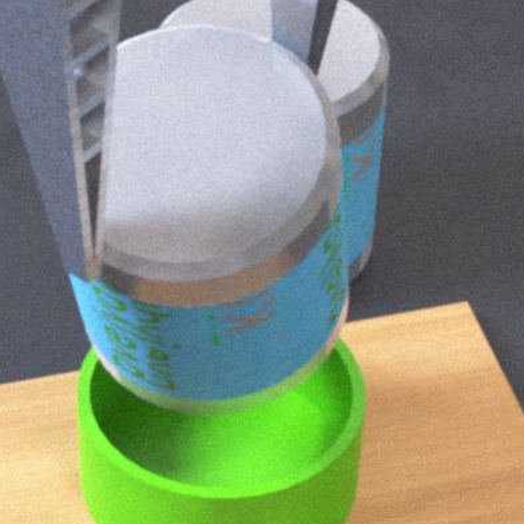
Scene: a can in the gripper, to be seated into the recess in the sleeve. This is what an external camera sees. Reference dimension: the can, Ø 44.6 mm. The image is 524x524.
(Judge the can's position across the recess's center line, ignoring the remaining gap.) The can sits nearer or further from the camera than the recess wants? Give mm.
Further, 2 mm.

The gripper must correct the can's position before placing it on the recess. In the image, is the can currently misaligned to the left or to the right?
To the left

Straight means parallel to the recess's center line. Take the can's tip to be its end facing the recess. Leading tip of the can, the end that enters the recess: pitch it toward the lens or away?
Toward the lens

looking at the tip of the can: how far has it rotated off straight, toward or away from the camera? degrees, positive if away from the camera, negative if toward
+19°

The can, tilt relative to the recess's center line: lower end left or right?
Right

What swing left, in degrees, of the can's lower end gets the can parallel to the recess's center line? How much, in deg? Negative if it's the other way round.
5

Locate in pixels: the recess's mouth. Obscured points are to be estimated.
(220, 390)

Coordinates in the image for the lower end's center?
(216, 300)

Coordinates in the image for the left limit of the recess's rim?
(89, 387)

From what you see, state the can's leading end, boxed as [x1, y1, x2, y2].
[97, 196, 336, 408]

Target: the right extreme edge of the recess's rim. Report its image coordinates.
(352, 393)

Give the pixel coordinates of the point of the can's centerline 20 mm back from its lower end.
(205, 240)

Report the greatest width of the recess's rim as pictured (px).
263 px

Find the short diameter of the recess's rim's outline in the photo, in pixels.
187 px

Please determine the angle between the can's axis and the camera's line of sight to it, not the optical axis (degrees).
29 degrees

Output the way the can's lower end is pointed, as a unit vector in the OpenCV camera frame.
[0.13, 0.40, 0.91]

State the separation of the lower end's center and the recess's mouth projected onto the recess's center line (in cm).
1.9 cm

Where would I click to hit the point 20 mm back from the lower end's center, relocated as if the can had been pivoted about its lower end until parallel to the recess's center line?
(218, 209)

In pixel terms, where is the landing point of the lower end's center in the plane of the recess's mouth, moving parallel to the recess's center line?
(214, 380)
